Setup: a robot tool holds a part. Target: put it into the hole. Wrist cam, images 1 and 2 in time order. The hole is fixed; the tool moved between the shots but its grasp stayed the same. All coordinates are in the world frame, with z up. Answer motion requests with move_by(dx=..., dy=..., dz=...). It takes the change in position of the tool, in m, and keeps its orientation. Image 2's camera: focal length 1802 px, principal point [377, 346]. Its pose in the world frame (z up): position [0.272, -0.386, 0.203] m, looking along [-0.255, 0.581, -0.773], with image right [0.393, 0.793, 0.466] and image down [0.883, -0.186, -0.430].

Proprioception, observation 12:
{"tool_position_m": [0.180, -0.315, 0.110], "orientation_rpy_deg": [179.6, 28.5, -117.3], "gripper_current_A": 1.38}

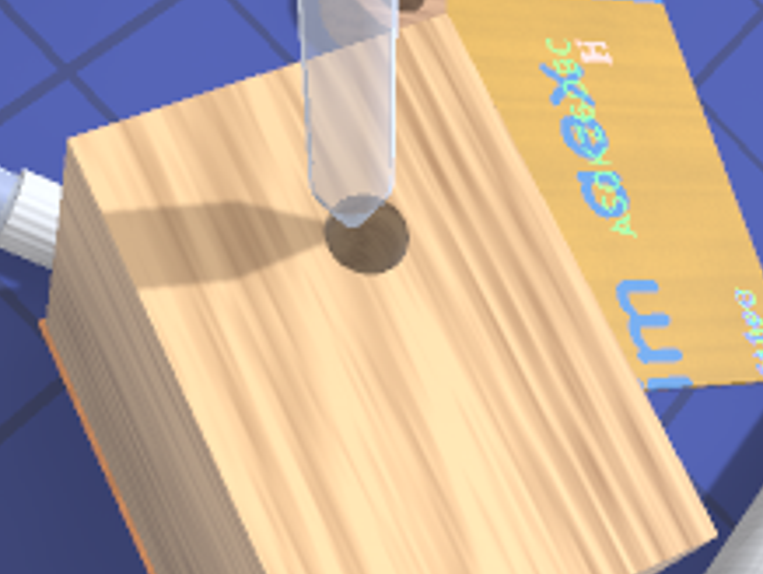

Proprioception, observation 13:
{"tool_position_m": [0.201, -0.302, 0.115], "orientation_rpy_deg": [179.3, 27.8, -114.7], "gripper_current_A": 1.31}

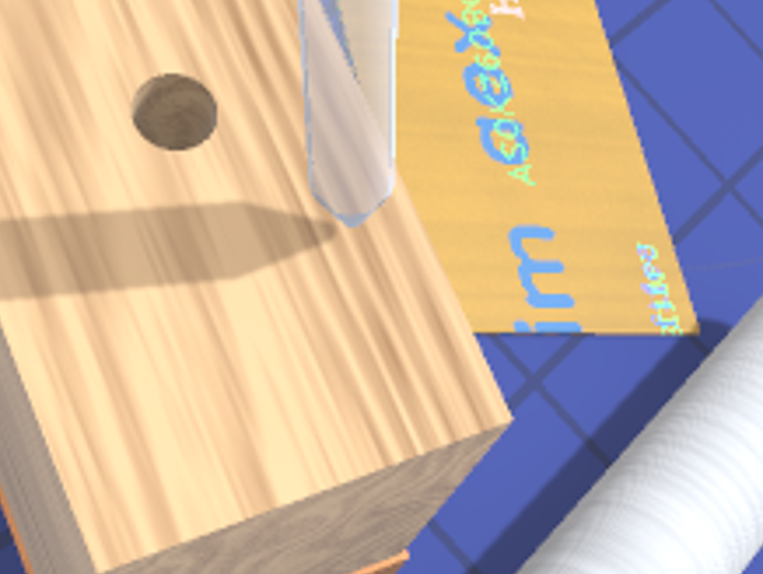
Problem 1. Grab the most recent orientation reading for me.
[179.3, 27.8, -114.7]

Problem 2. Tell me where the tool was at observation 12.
[0.180, -0.315, 0.110]

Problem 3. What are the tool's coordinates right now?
[0.201, -0.302, 0.115]

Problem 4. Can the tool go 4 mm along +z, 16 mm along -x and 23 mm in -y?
move_by(dx=-0.016, dy=-0.023, dz=0.004)
